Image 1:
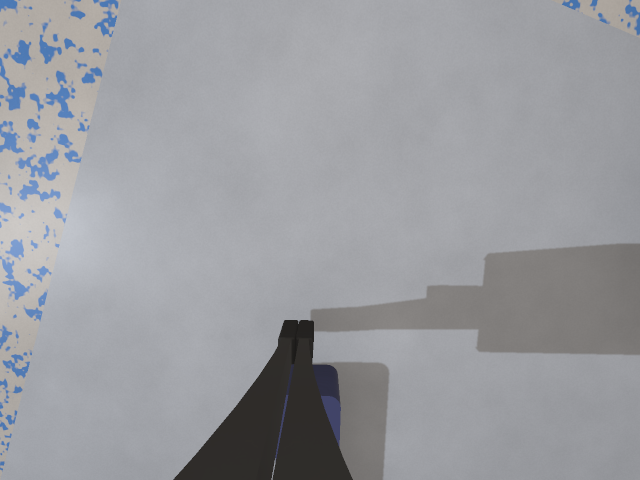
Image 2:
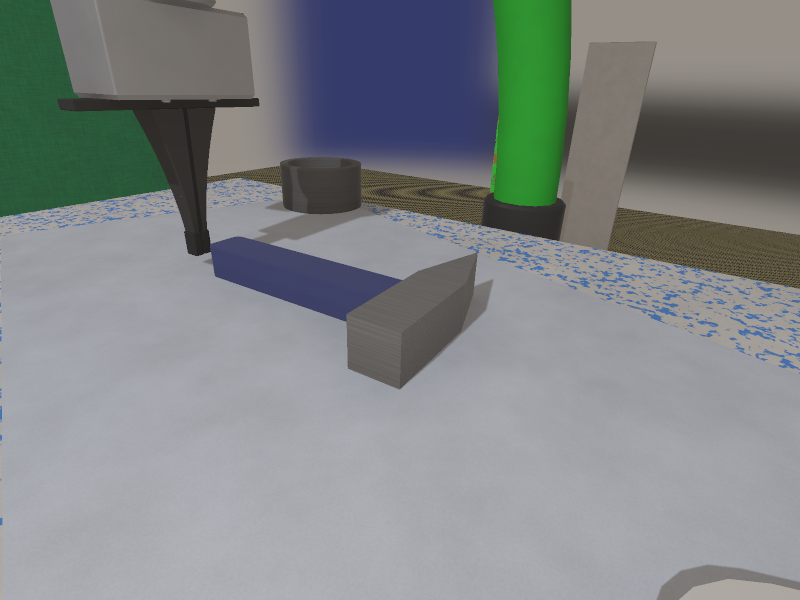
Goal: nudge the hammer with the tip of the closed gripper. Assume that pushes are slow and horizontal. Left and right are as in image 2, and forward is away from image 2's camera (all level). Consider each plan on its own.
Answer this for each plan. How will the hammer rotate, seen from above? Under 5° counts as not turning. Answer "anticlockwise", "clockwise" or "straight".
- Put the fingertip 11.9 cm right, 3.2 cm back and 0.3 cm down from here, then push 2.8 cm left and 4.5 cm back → anticlockwise
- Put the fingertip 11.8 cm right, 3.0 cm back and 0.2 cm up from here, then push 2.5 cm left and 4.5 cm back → anticlockwise
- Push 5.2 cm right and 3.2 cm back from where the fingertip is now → straight
